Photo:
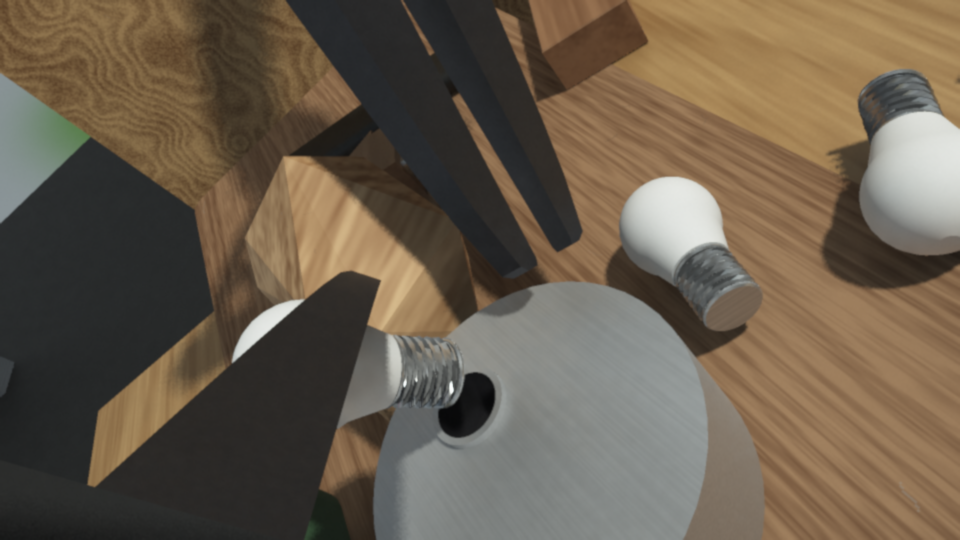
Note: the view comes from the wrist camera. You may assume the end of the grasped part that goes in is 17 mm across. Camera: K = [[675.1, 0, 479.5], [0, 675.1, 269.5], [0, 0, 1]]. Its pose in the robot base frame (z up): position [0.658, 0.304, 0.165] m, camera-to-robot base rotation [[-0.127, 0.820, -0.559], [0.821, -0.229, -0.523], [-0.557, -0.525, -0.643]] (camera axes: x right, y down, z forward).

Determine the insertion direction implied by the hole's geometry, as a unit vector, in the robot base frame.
[0.00, 0.00, -1.00]

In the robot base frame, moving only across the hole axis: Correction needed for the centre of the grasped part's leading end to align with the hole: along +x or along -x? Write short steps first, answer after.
Move down in the image ≈ 3.5 mm, along [0.82, -0.57, 0.00]
Move farther from the camera ≈ -0.3 mm, along [-0.57, -0.82, 0.00]
x: 3.5 × 0.82 + -0.3 × -0.57 = 3.0 mm
Answer: +x

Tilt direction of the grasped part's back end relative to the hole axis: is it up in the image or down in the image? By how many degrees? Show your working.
Leading end at (447, 372)
20 mm back along its center line: (371, 370)
If it were straight, that would be at (393, 334)
The difference has a component of 42.7 px down in the image
At about 4.56 px/mm, that's 42.7 / 4.56 = 9.4 mm
Its back end leans asin(9.4 / 20) = 28° that way, so its leading end points up in the image
Answer: Down, 28 deg

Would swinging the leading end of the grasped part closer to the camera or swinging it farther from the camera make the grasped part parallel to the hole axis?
Farther

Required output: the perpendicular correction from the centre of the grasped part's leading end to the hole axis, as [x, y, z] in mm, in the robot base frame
[3.0, -1.8, 0.0]

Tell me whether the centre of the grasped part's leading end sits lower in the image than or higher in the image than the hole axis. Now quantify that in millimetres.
Higher, 3.5 mm

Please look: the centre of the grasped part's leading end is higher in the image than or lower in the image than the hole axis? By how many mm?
Higher, 3.5 mm

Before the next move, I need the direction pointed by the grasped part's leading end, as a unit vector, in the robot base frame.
[-0.32, 0.35, -0.88]

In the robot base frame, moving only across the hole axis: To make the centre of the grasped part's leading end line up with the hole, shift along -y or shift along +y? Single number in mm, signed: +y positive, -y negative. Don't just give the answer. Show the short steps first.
Move down in the image ≈ 3.5 mm, along [0.82, -0.57, 0.00]
Move farther from the camera ≈ -0.3 mm, along [-0.57, -0.82, 0.00]
y: 3.5 × -0.57 + -0.3 × -0.82 = -1.7 mm
Answer: -1.7

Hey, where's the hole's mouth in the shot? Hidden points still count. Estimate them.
(466, 404)

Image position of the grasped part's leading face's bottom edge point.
(440, 403)

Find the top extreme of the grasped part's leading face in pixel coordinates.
(453, 342)

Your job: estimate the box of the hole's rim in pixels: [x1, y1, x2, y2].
[438, 372, 495, 438]

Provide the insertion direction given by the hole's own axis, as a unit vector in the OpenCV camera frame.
[0.56, 0.53, 0.64]

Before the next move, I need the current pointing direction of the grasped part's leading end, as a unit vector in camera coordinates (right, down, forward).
[0.82, 0.11, 0.56]

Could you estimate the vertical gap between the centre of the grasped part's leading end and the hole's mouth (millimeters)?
11.3 mm

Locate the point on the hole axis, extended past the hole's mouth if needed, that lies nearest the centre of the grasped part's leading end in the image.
(439, 385)

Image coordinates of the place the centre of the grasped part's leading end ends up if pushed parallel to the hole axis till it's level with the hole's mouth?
(473, 392)
